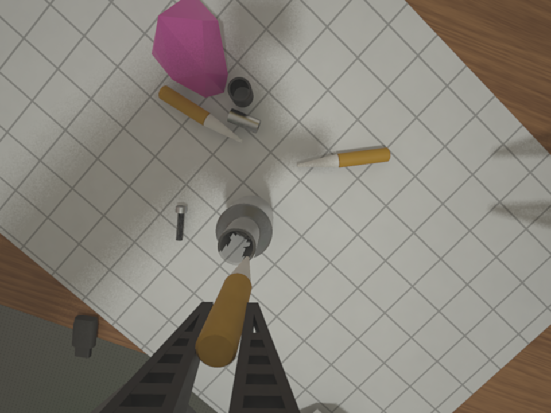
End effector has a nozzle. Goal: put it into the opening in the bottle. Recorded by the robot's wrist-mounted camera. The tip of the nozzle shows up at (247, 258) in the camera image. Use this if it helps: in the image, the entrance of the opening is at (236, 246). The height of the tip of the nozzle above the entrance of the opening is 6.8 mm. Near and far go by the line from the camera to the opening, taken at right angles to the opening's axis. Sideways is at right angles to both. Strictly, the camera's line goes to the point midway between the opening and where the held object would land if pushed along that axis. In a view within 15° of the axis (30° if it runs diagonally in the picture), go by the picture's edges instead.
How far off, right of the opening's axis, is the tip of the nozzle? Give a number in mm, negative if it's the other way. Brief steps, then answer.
Tip at (247, 258), opening at (236, 246)
Gap along the axis ≈ 6.8 mm
Pushed straight in, it lands at (248, 254)
Its miss has a component of 13.8 px right
Scale that way ≈ 1.84 px/mm
Offset = 13.8 / 1.84 = 7.5 mm
=> 7.5
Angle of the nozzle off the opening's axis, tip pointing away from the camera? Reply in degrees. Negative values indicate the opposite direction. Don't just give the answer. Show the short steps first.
If it were straight, the nozzle would be seen about 18° from end-on
It's seen about 21° from end-on
Its tail end leans 21 - 18 = 3° farther from the camera, so its tip points closer to the camera
=> -3
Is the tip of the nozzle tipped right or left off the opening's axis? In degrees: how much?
0 degrees
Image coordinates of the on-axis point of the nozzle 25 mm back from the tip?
(240, 277)
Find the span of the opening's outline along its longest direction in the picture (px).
33
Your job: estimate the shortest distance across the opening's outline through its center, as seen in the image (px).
32
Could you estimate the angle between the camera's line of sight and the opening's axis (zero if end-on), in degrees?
17
